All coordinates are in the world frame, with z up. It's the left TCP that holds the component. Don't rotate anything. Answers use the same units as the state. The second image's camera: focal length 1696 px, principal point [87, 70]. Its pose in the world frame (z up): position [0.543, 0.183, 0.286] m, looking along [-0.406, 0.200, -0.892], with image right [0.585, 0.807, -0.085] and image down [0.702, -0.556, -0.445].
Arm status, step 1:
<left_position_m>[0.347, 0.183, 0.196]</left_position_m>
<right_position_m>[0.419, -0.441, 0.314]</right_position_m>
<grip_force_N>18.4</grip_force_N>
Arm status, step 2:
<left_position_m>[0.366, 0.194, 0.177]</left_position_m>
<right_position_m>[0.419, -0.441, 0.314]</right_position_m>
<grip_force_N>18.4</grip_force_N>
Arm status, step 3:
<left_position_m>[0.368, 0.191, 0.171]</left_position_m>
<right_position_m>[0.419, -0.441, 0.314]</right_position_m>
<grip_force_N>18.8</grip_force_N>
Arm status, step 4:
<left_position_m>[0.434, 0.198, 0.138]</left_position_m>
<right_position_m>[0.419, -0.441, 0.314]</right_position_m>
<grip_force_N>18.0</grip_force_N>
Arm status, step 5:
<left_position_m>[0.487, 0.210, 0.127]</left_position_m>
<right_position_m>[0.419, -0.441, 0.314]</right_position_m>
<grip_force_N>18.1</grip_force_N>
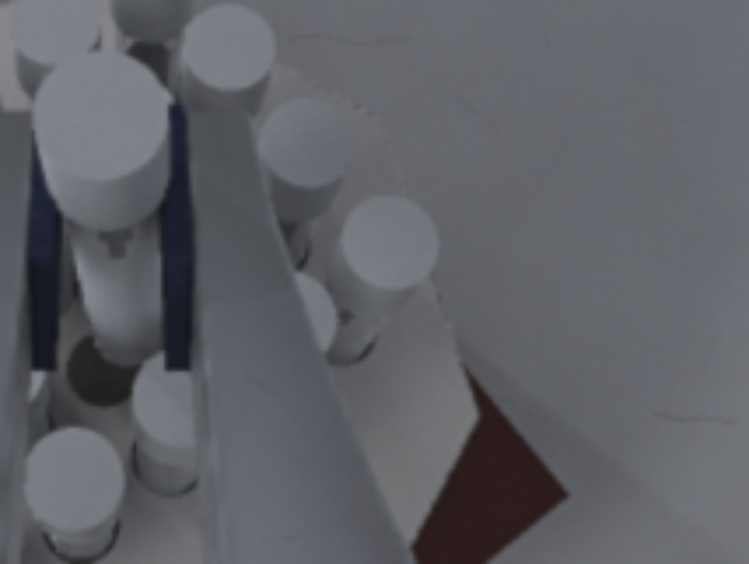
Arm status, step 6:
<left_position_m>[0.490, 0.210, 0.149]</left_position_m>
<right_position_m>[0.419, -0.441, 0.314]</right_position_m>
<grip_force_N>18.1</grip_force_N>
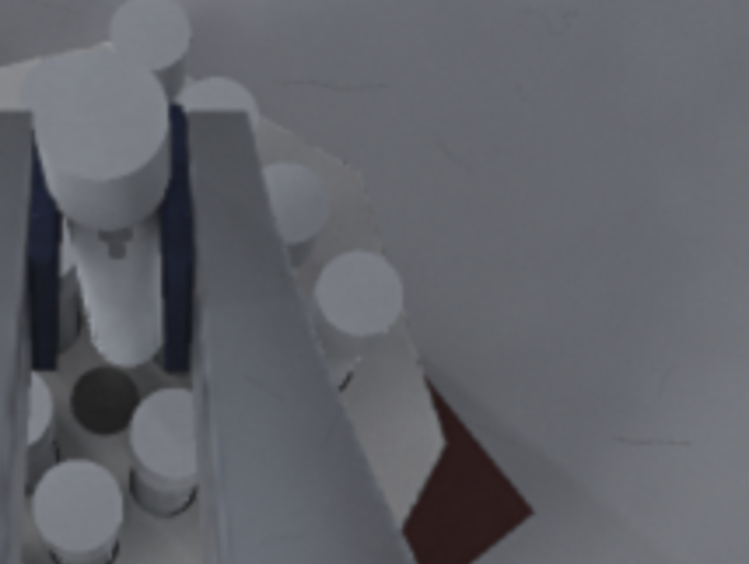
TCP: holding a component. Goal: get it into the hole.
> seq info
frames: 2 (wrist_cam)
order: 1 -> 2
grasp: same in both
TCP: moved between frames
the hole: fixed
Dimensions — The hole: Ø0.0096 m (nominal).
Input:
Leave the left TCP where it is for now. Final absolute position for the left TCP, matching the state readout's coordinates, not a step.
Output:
[0.490, 0.210, 0.149]
